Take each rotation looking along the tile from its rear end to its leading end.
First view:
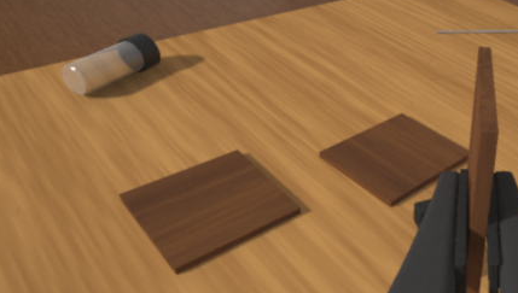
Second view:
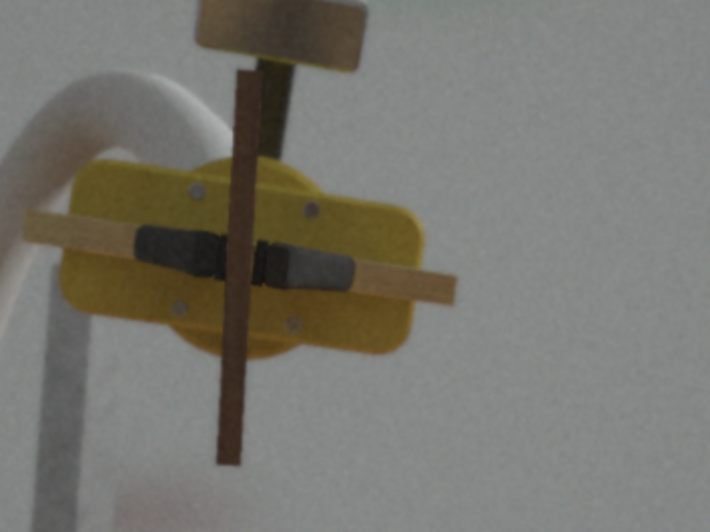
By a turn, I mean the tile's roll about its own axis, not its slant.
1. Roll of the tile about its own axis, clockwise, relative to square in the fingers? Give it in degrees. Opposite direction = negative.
5
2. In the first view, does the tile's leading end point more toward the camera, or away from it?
away
